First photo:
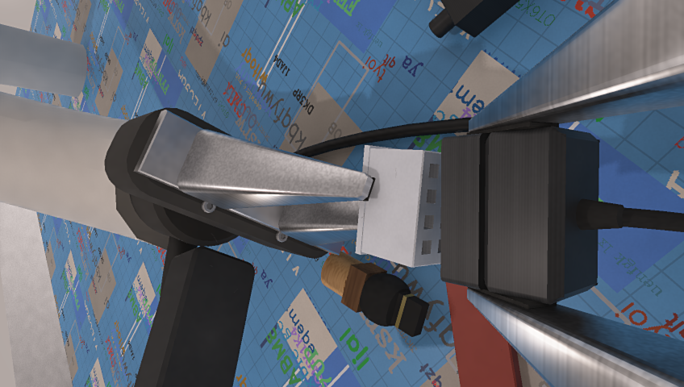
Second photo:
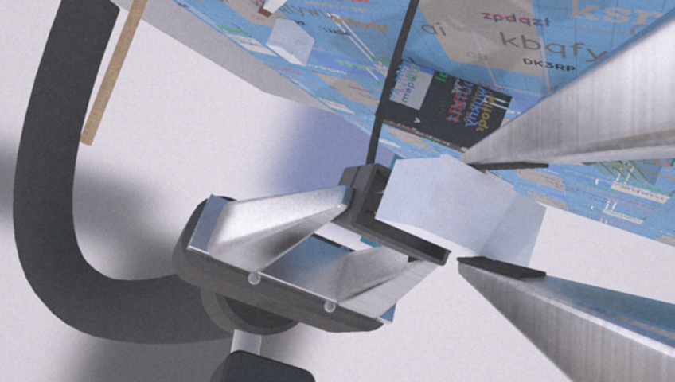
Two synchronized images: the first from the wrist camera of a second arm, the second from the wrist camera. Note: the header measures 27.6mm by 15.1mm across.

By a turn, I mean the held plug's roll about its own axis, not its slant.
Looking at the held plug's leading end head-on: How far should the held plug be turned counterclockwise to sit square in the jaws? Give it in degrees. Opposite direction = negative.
-21
